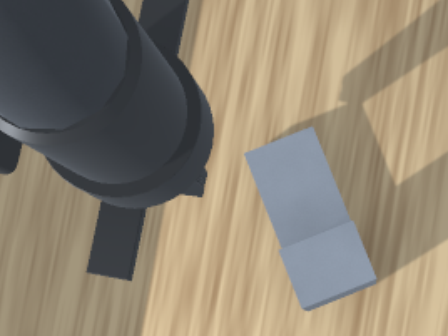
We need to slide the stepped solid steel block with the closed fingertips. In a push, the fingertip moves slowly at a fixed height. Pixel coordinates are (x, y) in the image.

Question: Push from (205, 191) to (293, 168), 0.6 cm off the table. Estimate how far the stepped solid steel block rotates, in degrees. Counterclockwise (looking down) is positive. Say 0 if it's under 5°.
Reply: -26

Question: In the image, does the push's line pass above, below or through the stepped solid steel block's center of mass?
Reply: Above it

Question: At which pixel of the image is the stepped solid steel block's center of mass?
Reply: (318, 241)
